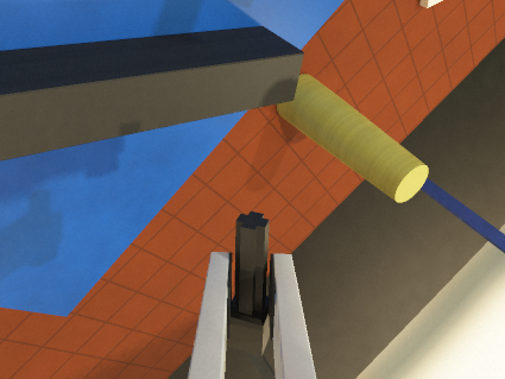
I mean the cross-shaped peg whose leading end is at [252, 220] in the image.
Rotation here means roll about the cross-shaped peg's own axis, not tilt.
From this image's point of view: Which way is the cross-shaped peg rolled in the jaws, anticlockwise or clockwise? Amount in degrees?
Clockwise, 19°

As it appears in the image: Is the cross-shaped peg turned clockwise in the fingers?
Yes

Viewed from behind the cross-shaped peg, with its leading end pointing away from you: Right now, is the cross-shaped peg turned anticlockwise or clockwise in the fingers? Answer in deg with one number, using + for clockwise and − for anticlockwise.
-19
